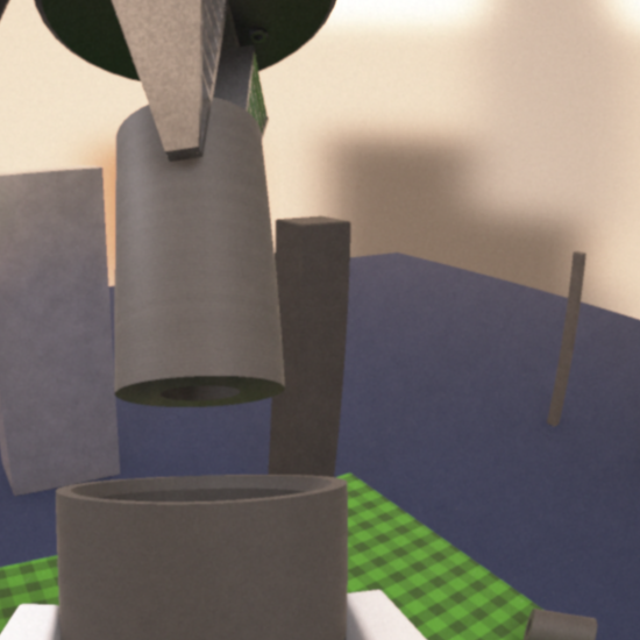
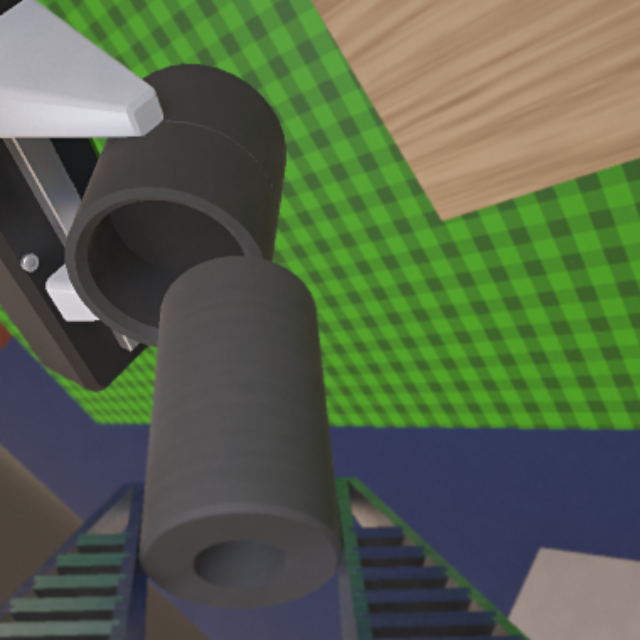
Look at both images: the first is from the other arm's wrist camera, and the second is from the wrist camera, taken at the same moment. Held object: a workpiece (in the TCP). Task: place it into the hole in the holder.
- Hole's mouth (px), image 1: x=201, y=486
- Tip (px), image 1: x=199, y=393
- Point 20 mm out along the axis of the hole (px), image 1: x=197, y=350
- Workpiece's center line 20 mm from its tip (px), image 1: x=195, y=285
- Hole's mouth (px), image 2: x=166, y=277
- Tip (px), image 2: x=238, y=320
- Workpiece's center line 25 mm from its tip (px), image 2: x=239, y=421
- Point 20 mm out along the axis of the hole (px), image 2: x=148, y=347
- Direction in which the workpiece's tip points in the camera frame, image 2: [-0.02, -0.79, 0.62]
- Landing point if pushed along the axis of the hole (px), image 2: x=247, y=270
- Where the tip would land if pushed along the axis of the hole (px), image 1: x=202, y=477
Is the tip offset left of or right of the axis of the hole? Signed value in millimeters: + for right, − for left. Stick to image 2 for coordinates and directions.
16
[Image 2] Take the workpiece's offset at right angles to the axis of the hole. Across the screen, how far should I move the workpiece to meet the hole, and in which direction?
16 mm to the left
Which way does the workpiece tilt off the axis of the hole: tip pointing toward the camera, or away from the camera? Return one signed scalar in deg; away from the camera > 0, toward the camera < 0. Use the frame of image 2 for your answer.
3
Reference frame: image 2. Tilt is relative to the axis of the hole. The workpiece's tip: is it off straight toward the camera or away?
Away, by 3°.
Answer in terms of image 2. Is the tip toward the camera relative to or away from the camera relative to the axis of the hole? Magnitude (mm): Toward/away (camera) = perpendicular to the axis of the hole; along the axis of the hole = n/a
Toward, 7 mm
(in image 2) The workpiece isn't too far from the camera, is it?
No, it isn't.
